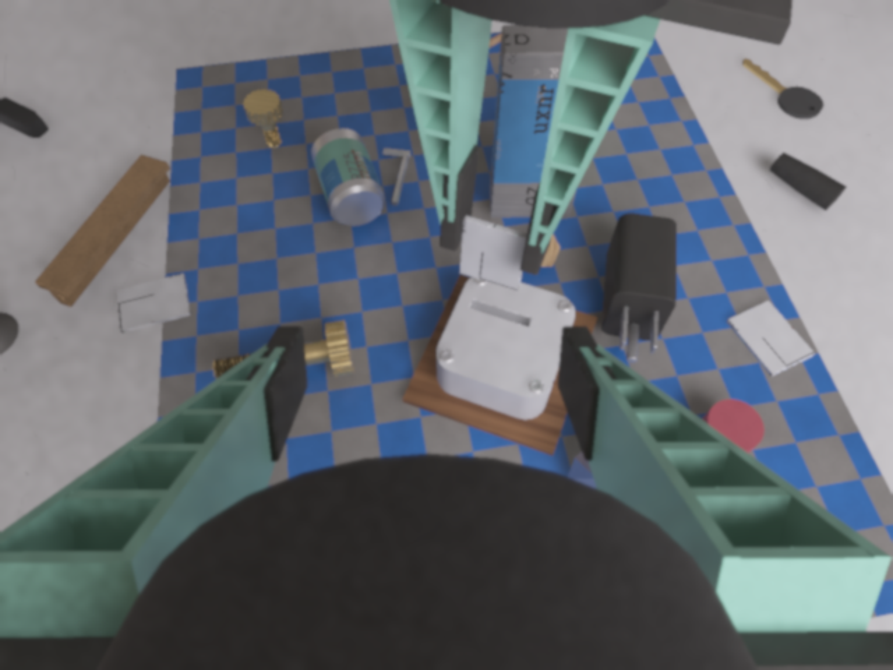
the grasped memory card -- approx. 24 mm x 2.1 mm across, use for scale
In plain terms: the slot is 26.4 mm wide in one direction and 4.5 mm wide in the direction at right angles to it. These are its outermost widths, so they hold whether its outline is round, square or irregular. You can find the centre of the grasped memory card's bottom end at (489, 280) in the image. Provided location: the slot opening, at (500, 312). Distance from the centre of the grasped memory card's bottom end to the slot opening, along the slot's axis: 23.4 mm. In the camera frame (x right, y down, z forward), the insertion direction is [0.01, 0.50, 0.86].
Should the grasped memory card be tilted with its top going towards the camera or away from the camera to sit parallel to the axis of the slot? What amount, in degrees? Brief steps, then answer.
If it were straight, the grasped memory card would be seen about 35° from end-on
It's seen about 37° from end-on
Its top leans 37 - 35 = 2° away from the camera, so its lower end points towards the camera
Answer: towards, 2°

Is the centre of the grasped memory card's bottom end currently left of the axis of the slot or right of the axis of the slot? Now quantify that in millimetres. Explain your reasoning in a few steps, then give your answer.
Lower end at (489, 280), slot at (500, 312)
Gap along the axis ≈ 23.4 mm
Pushed straight in, it lands at (486, 311)
Its miss has a component of 14.0 px left
Scale that way ≈ 2.34 px/mm
Offset = 14.0 / 2.34 = 6.0 mm
Answer: left, 6.0 mm

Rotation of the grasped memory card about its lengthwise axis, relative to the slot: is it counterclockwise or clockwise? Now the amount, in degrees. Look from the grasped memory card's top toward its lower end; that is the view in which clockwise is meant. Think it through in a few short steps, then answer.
Across its lower end, its midline runs from (460, 271) to (518, 289)
Matched to the slot, that would run from (461, 270) to (518, 289)
So it's rolled about 1° counterclockwise
Answer: counterclockwise, 1°
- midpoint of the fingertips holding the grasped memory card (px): (494, 245)
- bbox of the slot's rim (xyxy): [469, 299, 531, 326]
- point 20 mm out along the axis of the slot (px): (503, 286)
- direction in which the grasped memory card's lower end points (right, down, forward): [-0.03, 0.52, 0.85]
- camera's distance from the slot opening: 28.2 cm
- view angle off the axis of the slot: 32°
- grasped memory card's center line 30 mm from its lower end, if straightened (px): (493, 231)
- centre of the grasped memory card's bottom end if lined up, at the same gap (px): (504, 281)
